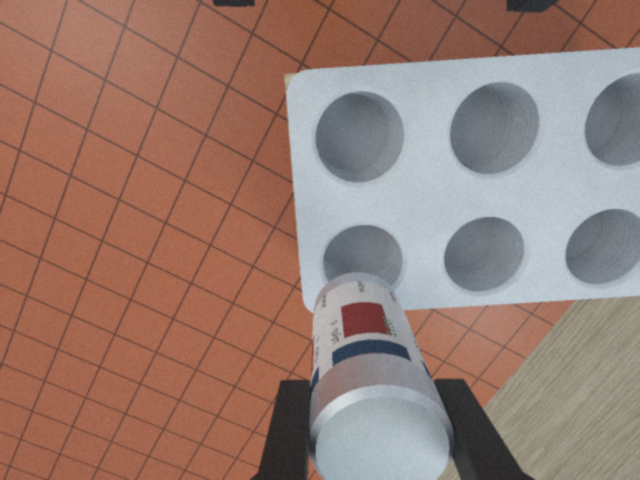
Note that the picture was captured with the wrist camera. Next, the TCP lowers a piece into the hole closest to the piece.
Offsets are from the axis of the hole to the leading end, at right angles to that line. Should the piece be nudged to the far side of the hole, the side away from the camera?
No
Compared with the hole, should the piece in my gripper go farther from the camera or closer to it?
It should go closer to the camera.
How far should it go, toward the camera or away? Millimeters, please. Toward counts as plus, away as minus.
+9 mm
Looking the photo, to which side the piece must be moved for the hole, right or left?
Right
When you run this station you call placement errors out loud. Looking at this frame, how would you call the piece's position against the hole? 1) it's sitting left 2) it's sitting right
1
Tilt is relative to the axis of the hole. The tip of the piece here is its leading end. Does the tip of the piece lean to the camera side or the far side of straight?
It leans to the far side, by 2°.
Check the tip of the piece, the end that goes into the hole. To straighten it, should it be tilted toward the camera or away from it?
Toward the camera
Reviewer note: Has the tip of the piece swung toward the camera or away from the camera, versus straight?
The tip has swung 2° away from the camera.
